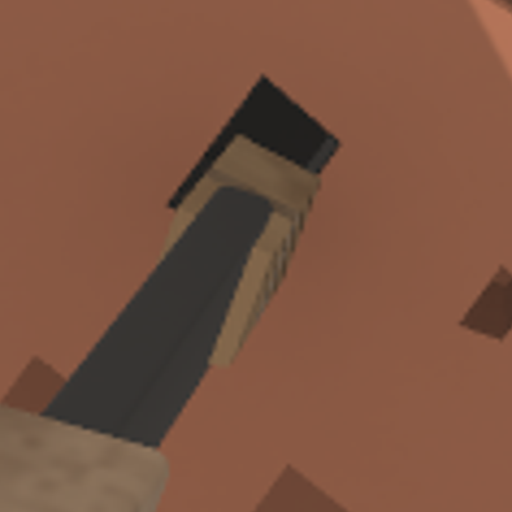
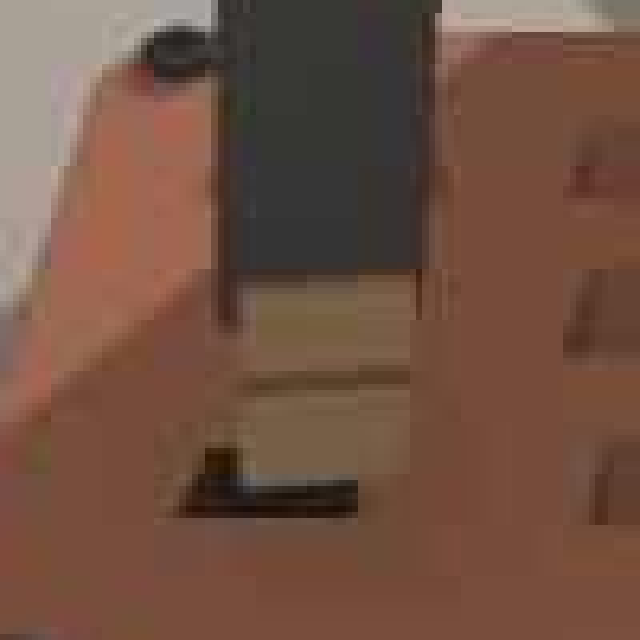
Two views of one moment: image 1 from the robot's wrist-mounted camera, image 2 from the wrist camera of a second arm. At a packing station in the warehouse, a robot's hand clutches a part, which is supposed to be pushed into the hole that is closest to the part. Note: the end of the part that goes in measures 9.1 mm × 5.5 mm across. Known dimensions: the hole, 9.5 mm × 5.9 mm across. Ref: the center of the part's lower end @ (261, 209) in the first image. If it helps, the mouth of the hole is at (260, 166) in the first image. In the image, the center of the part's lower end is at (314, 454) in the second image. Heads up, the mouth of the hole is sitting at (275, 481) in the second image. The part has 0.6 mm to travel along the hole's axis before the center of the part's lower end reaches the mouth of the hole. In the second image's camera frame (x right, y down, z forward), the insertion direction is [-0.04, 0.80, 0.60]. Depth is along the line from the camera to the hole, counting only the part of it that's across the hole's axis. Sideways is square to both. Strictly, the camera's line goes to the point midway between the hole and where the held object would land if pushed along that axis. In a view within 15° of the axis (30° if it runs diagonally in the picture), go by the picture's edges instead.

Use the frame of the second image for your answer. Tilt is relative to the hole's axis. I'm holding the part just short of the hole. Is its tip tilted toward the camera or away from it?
Away from the camera.
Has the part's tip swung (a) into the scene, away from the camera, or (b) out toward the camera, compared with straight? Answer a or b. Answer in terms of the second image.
a
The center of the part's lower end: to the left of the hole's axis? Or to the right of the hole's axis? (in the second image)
Right
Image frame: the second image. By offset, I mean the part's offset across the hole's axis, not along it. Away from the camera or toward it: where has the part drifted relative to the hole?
Away from it
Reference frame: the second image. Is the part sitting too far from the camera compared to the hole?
Yes
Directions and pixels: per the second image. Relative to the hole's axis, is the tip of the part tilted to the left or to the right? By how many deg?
Left, 5°
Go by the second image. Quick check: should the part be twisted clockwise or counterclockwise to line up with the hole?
clockwise
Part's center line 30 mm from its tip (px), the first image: (100, 439)
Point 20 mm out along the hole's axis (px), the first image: (201, 277)
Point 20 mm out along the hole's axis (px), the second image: (245, 167)
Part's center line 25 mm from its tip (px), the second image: (326, 68)
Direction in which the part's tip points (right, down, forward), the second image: [-0.14, 0.76, 0.63]
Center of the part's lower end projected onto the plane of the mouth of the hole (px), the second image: (314, 463)
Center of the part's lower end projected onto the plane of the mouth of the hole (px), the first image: (263, 206)
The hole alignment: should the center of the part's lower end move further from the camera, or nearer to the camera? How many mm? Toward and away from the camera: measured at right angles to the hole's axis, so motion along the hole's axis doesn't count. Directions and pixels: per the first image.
Nearer, 2.3 mm
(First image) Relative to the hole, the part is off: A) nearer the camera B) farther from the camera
B
